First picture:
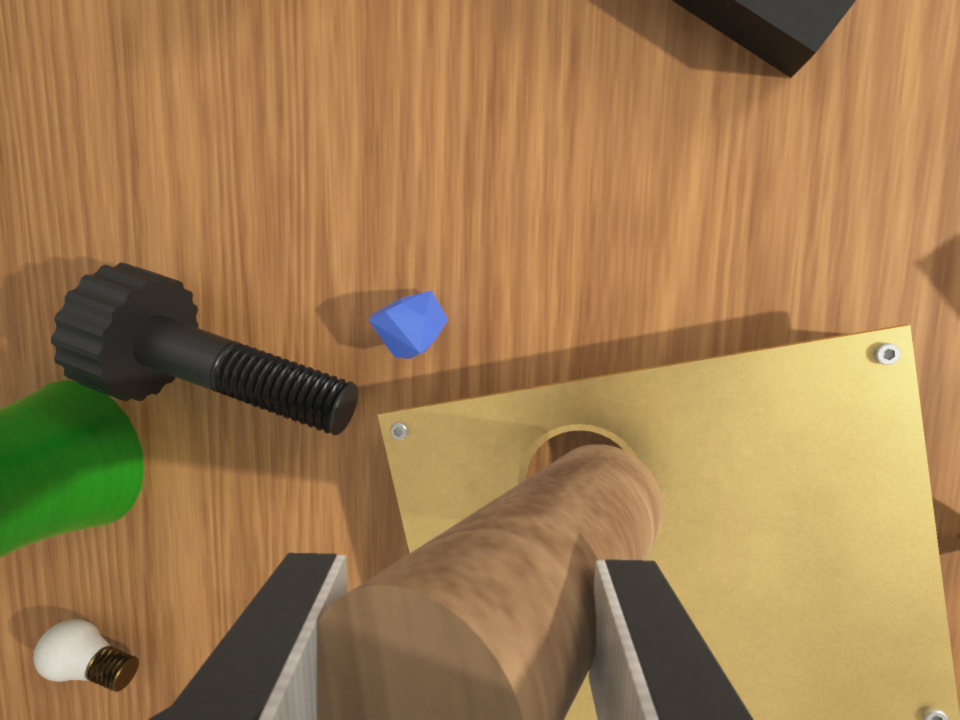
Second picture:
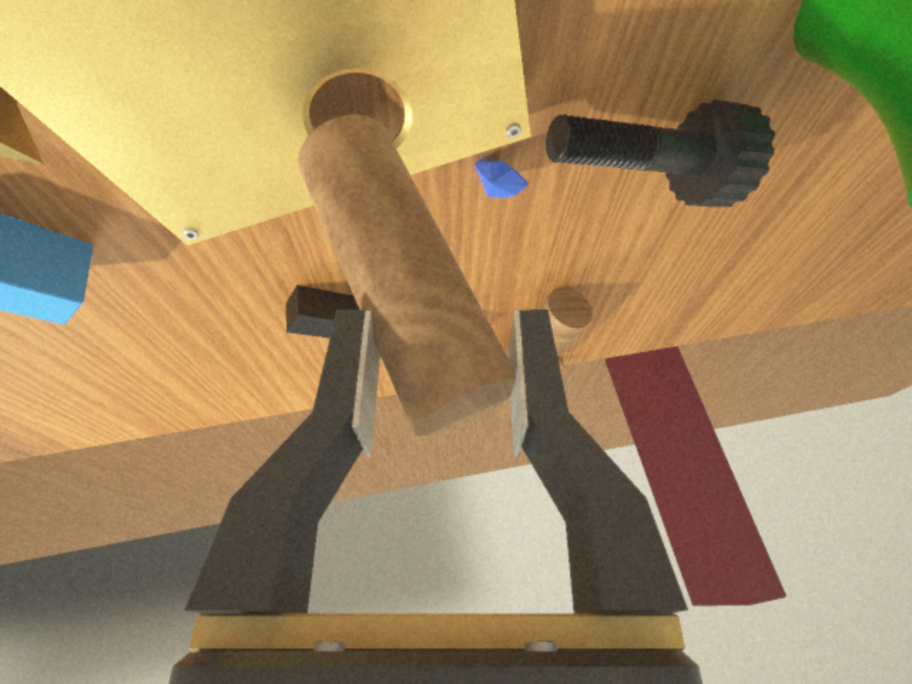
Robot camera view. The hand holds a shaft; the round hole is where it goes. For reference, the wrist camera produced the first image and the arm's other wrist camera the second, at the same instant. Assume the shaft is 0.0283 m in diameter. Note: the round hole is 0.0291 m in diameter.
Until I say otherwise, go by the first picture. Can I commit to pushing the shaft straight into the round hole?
Not yet. Swing the shaft's rear end 14 degrees to the right and 5 degrees away from the viewer, pivoting on its tip. Move the shaft 5.3 mm to the left and 1.1 mm away from the viewer. Then slide it straight in.
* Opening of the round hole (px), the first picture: (580, 485)
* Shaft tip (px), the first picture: (601, 503)
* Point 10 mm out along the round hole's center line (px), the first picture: (579, 500)
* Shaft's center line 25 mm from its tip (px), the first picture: (570, 537)
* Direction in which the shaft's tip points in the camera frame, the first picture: [0.44, -0.05, 0.90]
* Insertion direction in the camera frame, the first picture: [0.21, -0.15, 0.97]
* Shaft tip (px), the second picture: (345, 155)
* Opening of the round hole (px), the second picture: (358, 119)
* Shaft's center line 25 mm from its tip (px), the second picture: (376, 219)
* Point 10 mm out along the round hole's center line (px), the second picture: (361, 142)
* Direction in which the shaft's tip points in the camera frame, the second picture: [-0.42, -0.84, 0.34]
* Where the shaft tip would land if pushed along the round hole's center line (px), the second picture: (341, 124)
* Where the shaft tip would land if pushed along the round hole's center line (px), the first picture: (601, 483)
